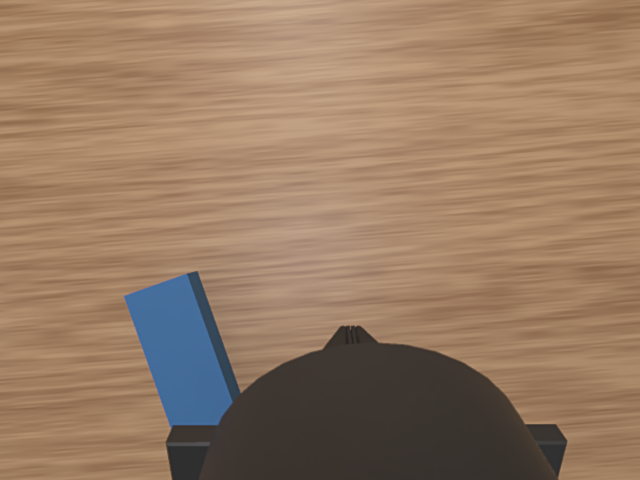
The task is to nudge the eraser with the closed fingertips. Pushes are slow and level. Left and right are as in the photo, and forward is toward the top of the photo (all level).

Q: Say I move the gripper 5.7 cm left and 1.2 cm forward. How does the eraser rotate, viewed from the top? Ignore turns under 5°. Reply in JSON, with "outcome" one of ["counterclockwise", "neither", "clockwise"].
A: {"outcome": "counterclockwise"}

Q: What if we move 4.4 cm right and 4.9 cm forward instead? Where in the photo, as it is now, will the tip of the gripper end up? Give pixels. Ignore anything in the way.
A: (479, 191)

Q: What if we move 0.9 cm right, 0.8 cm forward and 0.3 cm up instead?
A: (379, 313)
